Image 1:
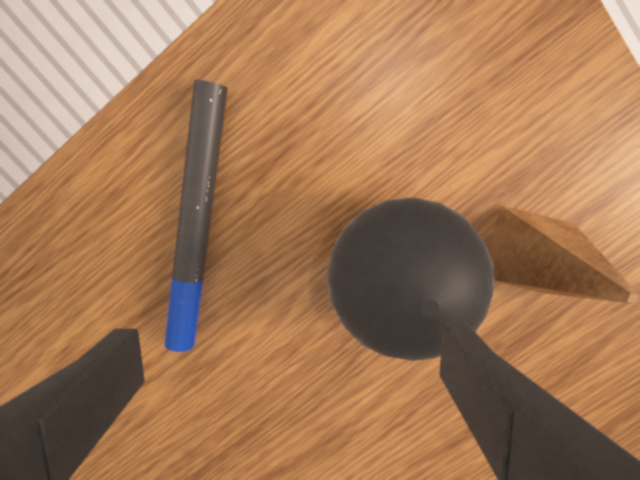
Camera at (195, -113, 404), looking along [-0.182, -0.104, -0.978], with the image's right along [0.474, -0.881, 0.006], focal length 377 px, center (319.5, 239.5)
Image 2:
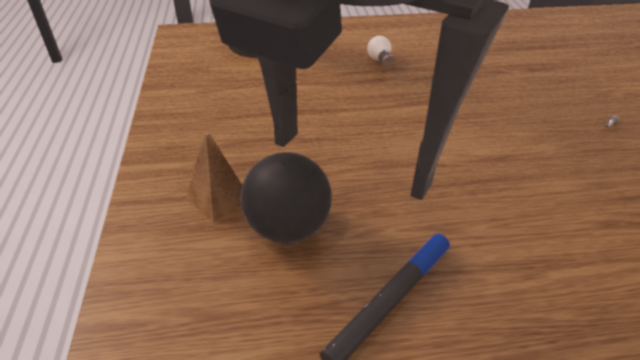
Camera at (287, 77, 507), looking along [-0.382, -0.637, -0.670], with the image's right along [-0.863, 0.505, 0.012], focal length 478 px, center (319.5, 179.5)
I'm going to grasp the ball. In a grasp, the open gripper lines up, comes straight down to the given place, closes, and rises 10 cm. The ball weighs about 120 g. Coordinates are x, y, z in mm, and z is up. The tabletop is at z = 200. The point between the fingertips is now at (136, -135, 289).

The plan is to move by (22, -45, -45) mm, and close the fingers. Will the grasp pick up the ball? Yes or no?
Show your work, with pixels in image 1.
Open fingertips: (298, 309) and (517, 304)
Their height above the table: 44 mm
Way in: clear.
The fingers overlap it by 29 mm from their tips.
Width at the pads: 70 mm
Once gripped, the pads press on it about 15° from head-on.
Weight: about 120 g
Center of mass: (406, 277), 12 mm horizontally from the middle of where it's gripped
The pads can hold that.
Answer: Yes
